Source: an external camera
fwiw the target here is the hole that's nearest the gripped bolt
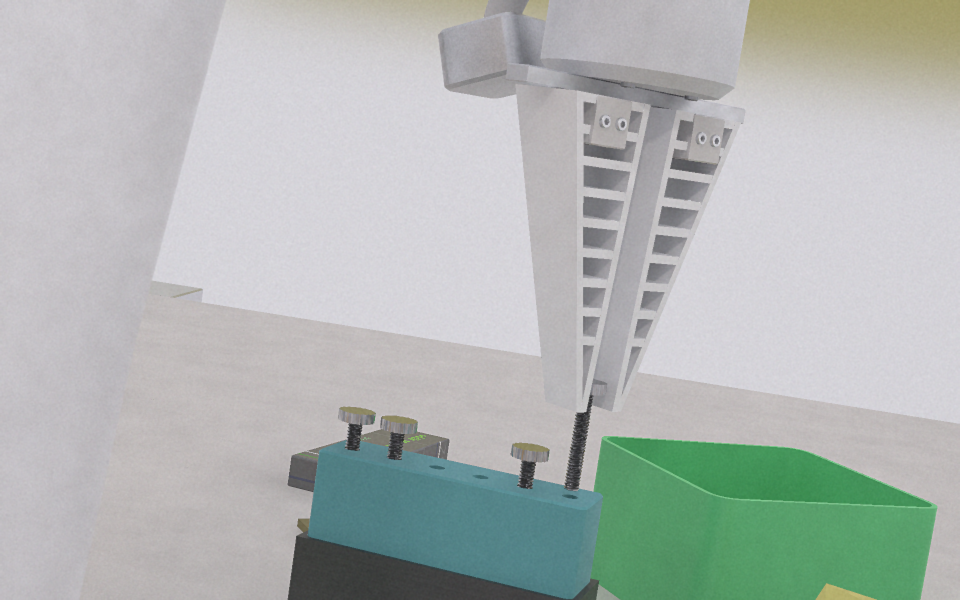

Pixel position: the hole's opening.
(570, 496)
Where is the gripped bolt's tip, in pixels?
(571, 489)
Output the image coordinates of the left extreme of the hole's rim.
(561, 495)
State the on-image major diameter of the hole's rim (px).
17
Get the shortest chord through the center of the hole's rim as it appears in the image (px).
4
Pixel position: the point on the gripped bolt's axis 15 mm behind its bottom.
(577, 450)
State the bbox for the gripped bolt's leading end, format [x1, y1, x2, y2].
[563, 487, 578, 491]
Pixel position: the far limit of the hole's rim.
(570, 494)
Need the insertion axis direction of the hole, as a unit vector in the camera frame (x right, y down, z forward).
[-0.15, 0.98, 0.10]
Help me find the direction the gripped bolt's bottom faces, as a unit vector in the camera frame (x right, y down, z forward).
[-0.15, 0.98, 0.10]
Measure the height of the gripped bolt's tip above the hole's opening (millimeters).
3
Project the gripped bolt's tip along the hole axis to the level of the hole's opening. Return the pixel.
(570, 496)
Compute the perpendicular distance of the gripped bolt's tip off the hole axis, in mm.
0
